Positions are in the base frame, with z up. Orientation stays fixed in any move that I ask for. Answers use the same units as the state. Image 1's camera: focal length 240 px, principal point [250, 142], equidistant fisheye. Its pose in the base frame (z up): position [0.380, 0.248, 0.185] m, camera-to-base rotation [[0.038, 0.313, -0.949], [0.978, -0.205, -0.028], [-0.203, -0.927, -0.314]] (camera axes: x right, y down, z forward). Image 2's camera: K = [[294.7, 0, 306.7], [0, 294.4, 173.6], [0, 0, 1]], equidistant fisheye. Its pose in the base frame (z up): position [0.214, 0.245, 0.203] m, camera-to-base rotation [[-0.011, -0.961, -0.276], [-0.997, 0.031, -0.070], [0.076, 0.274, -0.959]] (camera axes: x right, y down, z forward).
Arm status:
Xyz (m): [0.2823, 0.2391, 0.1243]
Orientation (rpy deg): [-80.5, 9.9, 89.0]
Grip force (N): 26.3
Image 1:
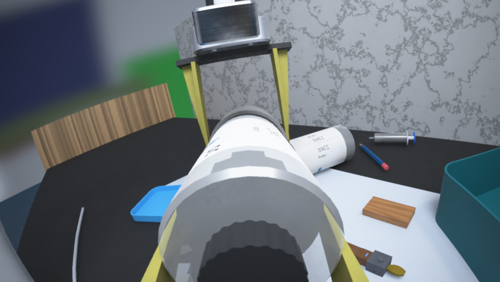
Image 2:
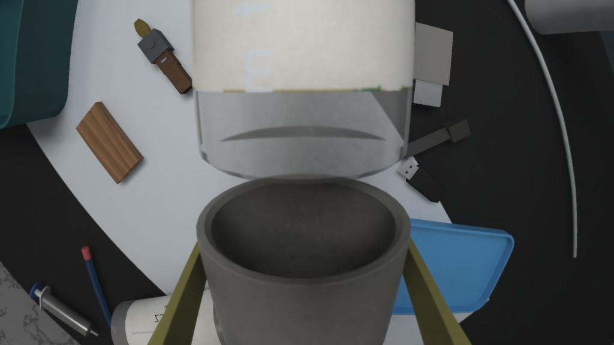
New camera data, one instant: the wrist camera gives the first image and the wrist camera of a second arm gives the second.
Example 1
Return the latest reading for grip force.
26.3 N
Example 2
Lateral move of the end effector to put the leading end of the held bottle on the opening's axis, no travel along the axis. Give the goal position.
[0.2828, 0.2389, 0.1191]
